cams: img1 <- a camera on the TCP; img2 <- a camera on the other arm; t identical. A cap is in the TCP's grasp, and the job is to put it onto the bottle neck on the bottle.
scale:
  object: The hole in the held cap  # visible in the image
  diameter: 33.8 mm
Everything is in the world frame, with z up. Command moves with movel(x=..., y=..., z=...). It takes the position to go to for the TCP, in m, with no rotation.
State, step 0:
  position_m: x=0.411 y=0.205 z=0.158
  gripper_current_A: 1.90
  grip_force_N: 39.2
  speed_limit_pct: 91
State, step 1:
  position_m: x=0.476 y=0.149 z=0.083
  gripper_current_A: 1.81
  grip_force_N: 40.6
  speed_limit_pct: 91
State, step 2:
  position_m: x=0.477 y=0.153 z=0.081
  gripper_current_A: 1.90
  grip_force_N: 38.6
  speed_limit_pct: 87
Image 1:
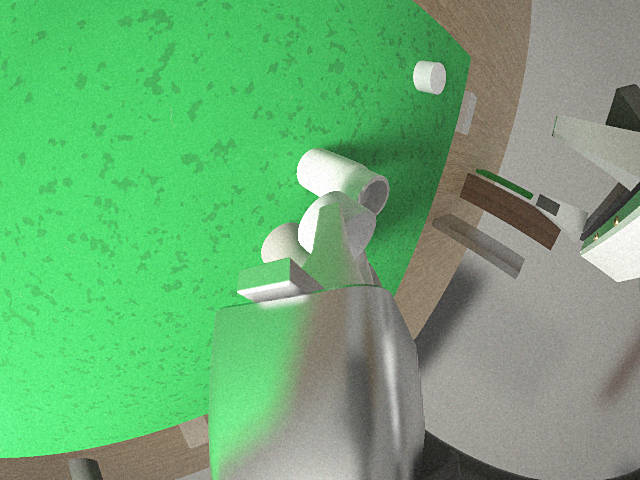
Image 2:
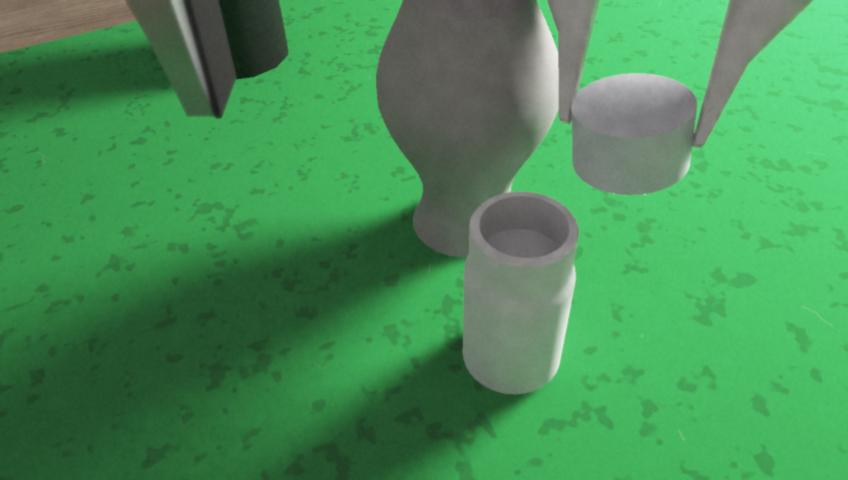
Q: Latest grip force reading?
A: 38.6 N

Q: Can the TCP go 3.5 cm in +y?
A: movel(x=0.477, y=0.188, z=0.081)
